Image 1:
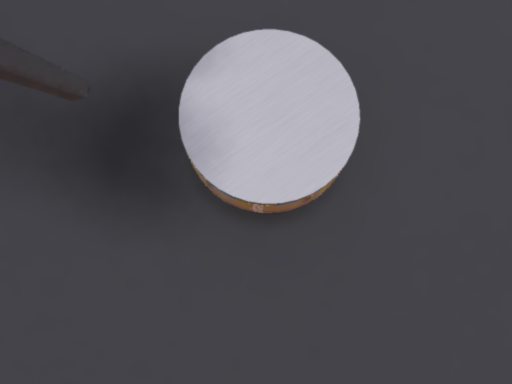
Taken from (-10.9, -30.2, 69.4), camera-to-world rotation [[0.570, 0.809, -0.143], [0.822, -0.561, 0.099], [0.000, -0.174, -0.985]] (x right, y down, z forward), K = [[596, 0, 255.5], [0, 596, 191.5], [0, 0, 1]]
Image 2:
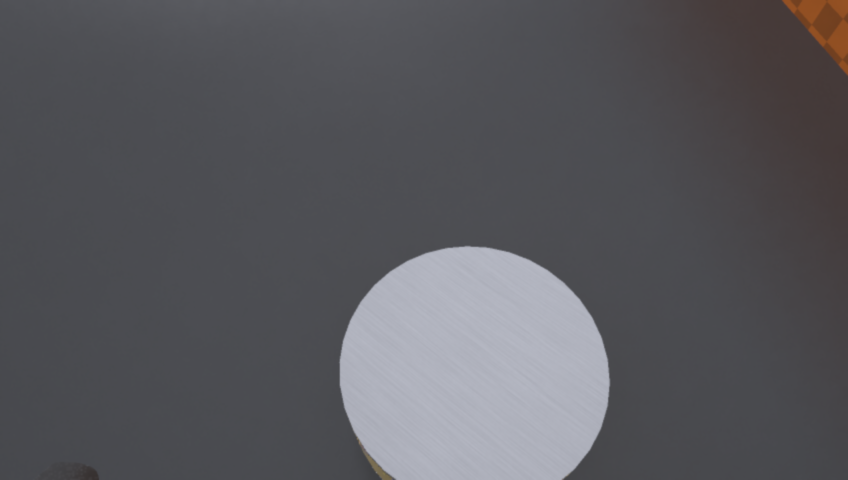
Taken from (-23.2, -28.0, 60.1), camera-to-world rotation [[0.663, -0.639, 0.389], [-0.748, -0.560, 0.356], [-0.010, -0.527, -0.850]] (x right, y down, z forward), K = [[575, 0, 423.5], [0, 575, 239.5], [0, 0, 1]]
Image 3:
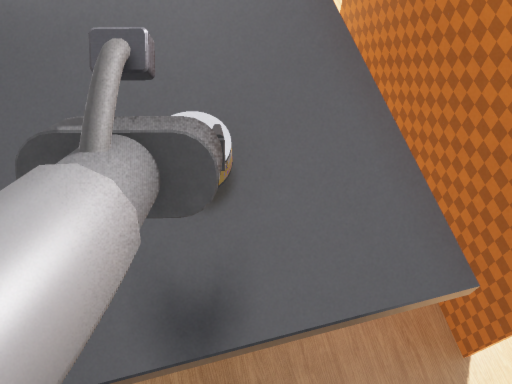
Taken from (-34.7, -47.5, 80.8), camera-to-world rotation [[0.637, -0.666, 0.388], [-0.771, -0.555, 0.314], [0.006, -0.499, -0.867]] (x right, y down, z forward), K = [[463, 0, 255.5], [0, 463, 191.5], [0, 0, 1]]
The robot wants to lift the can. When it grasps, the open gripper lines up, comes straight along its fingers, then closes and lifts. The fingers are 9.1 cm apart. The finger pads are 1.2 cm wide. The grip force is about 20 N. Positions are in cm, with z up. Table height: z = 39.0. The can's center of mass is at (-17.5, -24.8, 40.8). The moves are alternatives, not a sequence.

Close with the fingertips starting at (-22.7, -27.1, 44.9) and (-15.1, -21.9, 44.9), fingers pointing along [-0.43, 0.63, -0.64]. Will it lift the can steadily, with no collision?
No.

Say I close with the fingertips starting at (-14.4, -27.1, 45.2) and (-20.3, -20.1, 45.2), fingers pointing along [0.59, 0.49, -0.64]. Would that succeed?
No.
